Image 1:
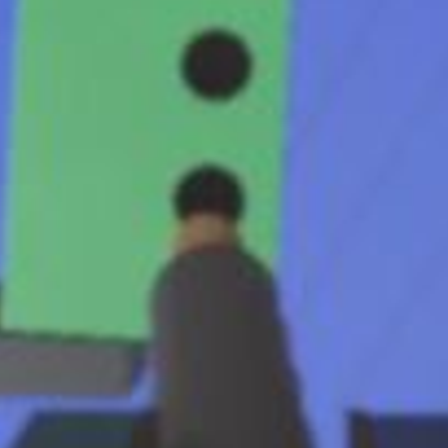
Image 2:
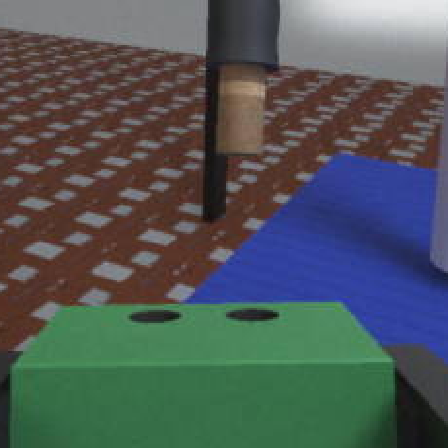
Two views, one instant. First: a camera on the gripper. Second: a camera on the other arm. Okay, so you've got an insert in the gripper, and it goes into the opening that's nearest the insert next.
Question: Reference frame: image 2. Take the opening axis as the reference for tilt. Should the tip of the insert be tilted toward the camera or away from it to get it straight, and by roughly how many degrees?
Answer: Away from the camera, 4.6°
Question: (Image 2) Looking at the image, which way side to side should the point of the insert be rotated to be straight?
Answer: Right
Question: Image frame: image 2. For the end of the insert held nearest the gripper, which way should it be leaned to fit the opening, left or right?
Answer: left
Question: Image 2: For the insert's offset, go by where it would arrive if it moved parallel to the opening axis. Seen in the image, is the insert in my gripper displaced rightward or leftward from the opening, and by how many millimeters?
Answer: Leftward, 1.5 mm
